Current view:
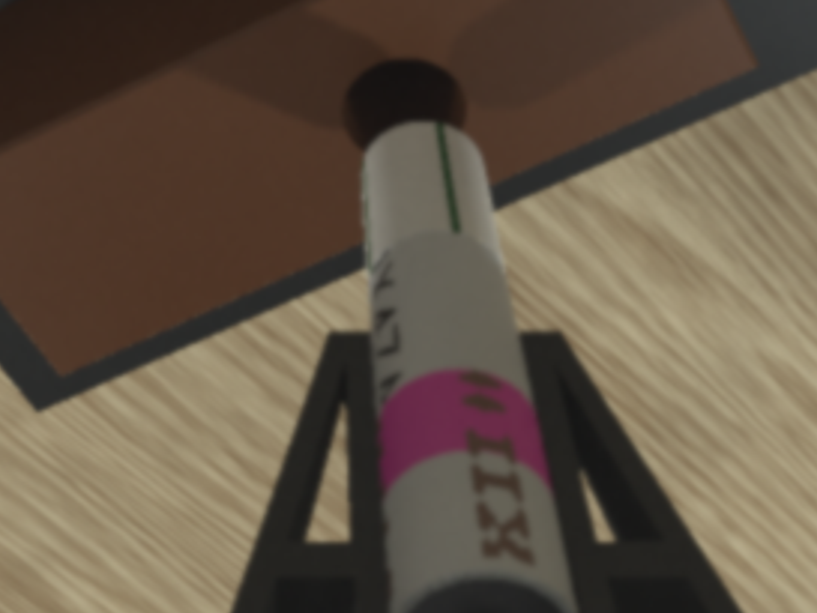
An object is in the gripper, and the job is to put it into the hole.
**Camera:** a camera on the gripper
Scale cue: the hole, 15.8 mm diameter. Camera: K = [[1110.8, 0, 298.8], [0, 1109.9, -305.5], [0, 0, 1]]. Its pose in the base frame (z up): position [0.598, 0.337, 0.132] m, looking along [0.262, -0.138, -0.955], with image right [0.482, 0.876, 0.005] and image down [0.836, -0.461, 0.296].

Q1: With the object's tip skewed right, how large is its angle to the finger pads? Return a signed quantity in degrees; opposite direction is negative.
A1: 1

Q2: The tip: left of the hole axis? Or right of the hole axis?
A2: right
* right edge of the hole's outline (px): [466, 103]
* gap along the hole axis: 10.1 mm
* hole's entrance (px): [404, 111]

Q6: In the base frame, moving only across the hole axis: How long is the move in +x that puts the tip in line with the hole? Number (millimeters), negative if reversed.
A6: -1.0
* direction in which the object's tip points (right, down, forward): [0.01, -0.30, 0.96]
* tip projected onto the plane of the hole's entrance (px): [413, 114]
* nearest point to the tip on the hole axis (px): [412, 167]

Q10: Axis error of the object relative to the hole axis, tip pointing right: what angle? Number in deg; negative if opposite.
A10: 1

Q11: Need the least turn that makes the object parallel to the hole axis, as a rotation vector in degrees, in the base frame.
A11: [-1, 0, 0]

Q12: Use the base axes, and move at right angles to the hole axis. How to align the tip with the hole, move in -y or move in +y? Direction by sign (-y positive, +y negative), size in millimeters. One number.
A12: 0.8
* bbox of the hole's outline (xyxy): [342, 58, 466, 163]
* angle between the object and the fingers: 8°
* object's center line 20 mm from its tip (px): [440, 311]

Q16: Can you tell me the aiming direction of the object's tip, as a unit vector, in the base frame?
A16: [0.01, 0.02, -1.00]
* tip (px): [422, 170]
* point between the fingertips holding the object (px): [443, 347]

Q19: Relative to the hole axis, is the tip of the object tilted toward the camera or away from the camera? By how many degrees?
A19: 0°
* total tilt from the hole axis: 1°
